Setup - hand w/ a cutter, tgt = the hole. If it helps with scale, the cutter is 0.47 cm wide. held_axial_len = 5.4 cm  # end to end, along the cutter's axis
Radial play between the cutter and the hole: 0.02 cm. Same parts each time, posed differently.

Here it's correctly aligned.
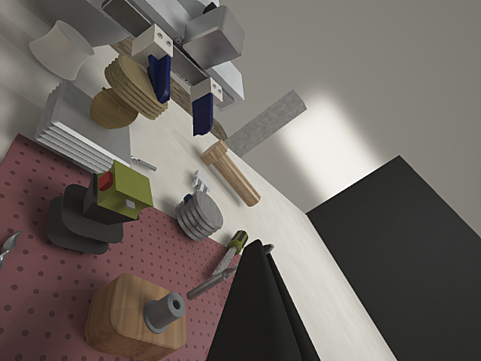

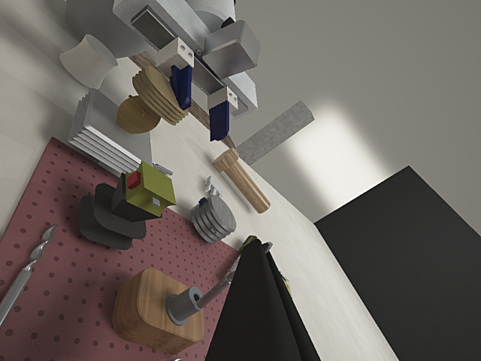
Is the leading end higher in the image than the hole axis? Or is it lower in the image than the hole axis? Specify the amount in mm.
Lower, 4 mm
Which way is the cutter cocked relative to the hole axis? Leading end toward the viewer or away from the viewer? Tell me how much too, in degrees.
Away, 5.6°
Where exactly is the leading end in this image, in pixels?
(199, 305)
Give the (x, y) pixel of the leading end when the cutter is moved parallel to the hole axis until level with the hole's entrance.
(195, 307)
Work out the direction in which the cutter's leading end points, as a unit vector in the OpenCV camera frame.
[-0.68, 0.68, 0.27]

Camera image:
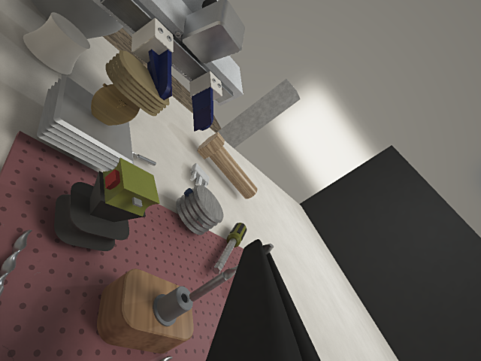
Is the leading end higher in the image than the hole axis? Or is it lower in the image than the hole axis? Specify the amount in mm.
Lower, 2 mm
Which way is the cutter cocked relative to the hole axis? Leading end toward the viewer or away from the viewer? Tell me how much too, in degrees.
Away, 2.8°
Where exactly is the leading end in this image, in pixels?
(191, 297)
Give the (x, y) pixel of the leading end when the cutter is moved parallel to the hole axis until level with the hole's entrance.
(183, 302)
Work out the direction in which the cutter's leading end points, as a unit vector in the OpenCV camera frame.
[-0.77, 0.59, 0.26]

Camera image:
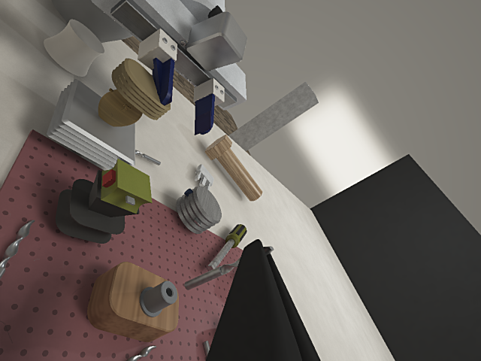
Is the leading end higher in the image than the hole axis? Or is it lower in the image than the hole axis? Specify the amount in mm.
Lower, 2 mm
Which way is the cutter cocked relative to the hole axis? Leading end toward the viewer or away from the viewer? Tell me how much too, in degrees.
Away, 2.1°
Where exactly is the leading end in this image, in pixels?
(186, 286)
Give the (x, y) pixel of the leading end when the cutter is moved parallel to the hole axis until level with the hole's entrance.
(162, 299)
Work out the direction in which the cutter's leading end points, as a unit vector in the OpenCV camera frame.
[-0.83, 0.47, 0.32]

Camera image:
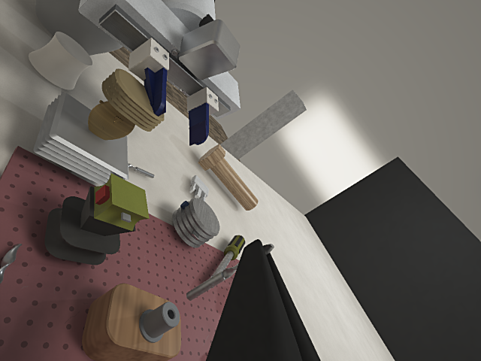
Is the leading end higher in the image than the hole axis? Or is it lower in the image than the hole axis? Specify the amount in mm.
Higher, 3 mm
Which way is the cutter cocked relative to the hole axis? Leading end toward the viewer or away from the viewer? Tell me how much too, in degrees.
0.0°
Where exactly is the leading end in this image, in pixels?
(188, 296)
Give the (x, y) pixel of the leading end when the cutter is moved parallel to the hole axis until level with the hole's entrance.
(165, 310)
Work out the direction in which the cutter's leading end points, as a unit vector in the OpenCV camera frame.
[-0.80, 0.56, 0.22]

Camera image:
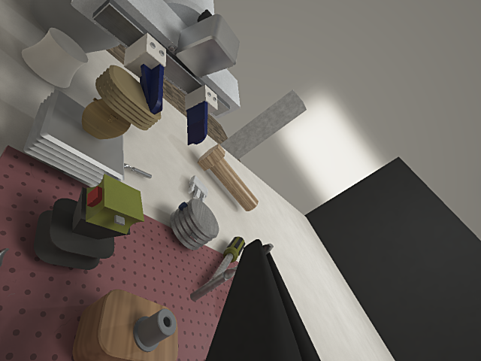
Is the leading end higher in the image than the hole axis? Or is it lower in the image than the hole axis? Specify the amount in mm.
Higher, 4 mm
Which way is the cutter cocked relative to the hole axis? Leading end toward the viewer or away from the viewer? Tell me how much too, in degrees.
Away, 3.9°
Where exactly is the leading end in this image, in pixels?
(192, 297)
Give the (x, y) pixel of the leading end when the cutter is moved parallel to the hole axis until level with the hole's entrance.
(171, 310)
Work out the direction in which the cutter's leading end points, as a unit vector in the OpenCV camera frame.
[-0.76, 0.59, 0.28]

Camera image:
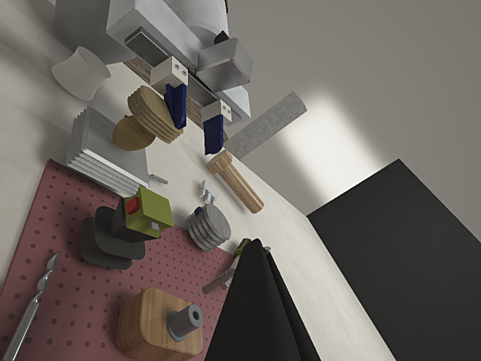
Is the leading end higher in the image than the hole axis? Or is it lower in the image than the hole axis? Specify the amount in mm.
Higher, 9 mm
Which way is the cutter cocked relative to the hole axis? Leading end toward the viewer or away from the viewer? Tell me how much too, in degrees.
Away, 19.3°
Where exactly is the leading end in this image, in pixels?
(205, 290)
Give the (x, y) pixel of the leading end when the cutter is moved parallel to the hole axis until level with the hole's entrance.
(185, 302)
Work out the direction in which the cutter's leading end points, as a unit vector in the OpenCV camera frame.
[-0.63, 0.59, 0.51]

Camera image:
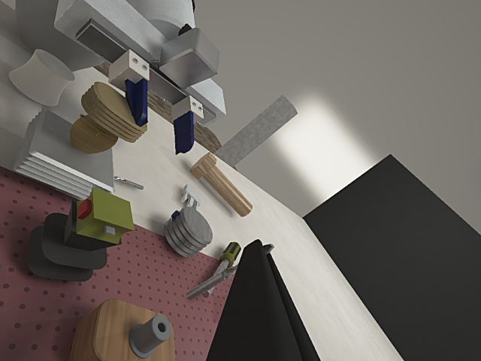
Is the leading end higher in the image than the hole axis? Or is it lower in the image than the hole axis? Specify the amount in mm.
Higher, 5 mm
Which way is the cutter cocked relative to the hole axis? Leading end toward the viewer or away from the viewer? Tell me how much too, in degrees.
Away, 0.5°
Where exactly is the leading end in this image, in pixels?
(188, 296)
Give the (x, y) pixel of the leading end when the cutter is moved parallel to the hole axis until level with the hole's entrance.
(159, 318)
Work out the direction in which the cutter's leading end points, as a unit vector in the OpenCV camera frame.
[-0.80, 0.56, 0.22]
